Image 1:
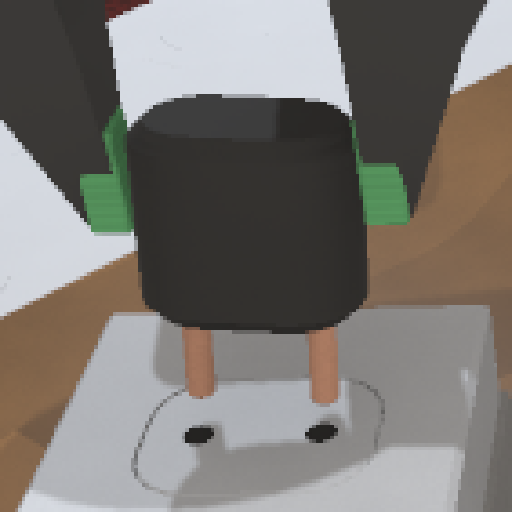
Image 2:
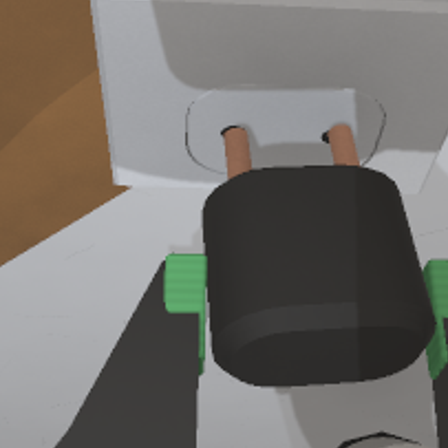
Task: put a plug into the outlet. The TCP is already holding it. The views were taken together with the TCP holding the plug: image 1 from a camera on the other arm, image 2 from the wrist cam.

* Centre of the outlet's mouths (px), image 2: (283, 135)
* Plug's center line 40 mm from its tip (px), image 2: (322, 329)
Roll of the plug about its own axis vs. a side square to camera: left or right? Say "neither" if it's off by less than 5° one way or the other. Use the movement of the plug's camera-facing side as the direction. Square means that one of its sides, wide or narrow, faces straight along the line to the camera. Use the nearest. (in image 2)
Right
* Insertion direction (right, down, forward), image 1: [0.08, 0.80, 0.59]
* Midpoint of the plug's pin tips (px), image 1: (263, 396)
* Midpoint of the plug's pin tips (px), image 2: (287, 132)
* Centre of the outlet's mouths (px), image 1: (259, 434)
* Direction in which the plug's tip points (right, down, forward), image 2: [-0.10, -0.74, 0.66]
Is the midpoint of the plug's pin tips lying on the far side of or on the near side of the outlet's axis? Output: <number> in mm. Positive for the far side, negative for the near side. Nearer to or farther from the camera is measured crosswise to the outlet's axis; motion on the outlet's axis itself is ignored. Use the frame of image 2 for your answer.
-5
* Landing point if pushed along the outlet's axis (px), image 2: (287, 118)
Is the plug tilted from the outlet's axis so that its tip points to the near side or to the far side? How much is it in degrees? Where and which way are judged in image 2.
Far side, 7°
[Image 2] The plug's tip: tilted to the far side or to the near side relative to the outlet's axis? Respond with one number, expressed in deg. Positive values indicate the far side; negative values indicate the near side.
7
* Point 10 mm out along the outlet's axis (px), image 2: (285, 179)
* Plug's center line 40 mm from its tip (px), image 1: (245, 148)
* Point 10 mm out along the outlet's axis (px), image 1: (248, 380)
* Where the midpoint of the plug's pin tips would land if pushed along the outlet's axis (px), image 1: (267, 413)
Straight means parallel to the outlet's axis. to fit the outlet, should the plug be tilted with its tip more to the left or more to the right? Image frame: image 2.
right
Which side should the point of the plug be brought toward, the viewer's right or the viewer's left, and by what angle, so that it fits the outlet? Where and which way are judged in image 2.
The viewer's right, 6°
